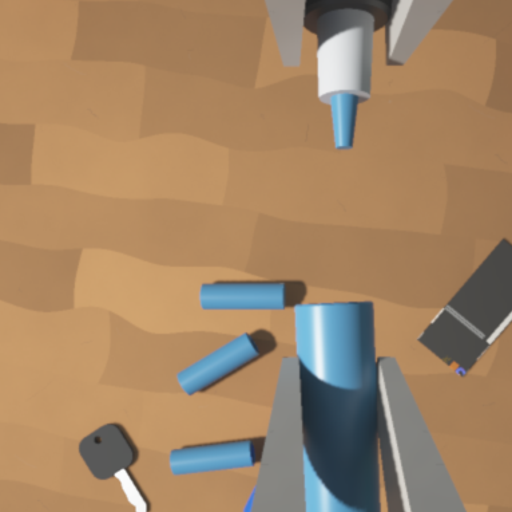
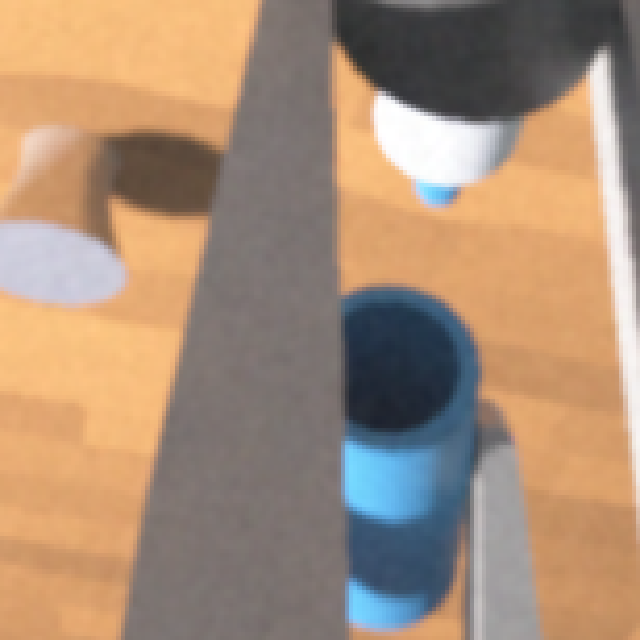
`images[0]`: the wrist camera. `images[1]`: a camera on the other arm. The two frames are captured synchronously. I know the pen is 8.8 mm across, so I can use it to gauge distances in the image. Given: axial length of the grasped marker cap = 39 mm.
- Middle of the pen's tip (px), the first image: [344, 147]
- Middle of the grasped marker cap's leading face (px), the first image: [334, 302]
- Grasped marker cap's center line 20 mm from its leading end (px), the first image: [339, 427]
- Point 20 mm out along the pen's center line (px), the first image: [343, 276]
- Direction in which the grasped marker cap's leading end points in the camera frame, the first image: [-0.05, -0.99, -0.09]
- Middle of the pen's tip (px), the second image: [438, 186]
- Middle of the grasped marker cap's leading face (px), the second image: [389, 365]
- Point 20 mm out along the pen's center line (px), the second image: [415, 329]
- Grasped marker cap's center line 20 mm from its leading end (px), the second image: [386, 472]
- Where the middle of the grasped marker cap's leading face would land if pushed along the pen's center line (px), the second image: [412, 198]
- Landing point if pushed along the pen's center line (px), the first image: [334, 146]

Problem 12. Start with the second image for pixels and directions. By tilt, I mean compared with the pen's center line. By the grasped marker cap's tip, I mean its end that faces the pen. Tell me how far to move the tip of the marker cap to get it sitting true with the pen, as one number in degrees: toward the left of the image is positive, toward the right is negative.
-3°

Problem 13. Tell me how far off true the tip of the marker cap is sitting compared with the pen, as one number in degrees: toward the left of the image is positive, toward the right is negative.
3°

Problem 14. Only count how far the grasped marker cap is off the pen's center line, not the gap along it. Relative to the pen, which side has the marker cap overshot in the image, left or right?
Left

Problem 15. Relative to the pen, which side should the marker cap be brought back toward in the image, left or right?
Right

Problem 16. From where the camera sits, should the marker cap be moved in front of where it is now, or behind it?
behind

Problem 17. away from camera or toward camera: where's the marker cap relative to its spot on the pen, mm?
toward camera, 1 mm
